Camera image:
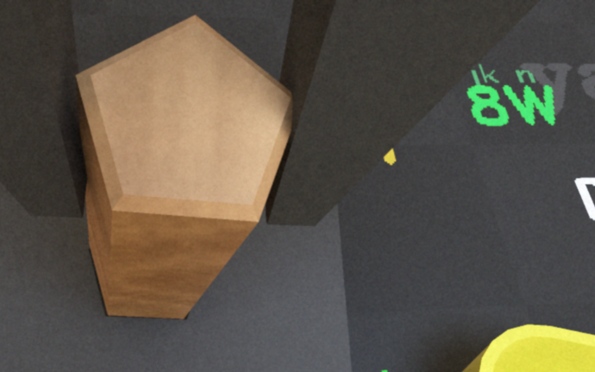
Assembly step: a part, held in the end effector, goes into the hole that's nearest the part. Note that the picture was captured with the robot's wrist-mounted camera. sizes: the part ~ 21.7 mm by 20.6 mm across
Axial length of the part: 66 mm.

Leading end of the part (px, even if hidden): (148, 268)
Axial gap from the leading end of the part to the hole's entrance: 5 mm
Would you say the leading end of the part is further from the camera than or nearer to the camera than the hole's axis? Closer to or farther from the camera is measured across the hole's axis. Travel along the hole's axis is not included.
Nearer
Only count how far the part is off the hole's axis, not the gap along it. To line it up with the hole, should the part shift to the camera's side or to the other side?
the other side
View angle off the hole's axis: 29.7°
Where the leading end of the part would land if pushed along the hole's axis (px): (148, 280)
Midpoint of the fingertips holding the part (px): (176, 194)
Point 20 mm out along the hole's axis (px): (148, 210)
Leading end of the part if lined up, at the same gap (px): (149, 257)
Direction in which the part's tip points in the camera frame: [-0.20, 0.22, 0.95]
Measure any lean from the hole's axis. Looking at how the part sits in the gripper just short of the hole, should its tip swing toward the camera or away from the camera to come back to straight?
Its tip should swing 17.8° toward the camera.
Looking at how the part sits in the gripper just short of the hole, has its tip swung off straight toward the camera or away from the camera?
Its tip has swung 17.8° away from the camera.
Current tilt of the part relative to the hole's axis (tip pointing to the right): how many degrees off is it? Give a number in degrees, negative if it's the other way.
-3.9
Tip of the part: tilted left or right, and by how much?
Left by 3.9°
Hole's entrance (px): (149, 269)
